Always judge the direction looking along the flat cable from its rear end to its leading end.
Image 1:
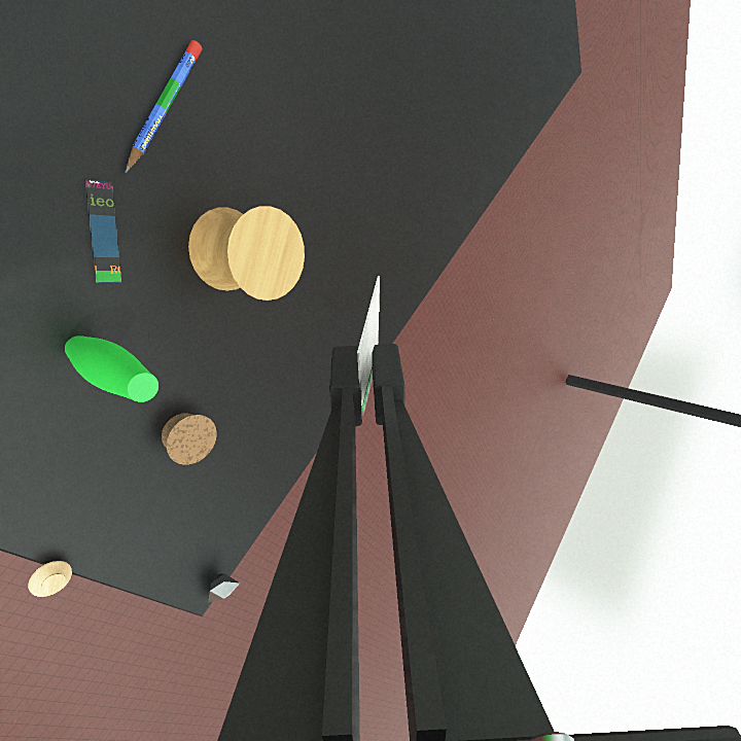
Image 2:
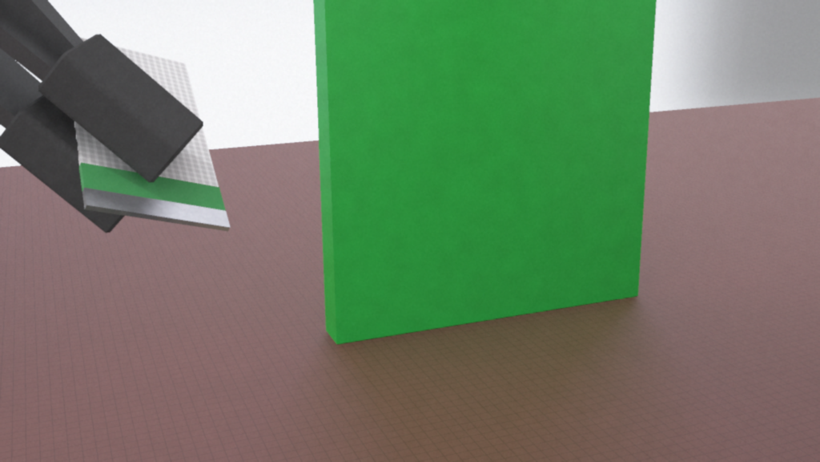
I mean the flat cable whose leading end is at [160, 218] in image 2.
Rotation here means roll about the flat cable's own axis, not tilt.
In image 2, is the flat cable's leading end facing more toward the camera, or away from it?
toward
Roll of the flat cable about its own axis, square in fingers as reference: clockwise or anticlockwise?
clockwise
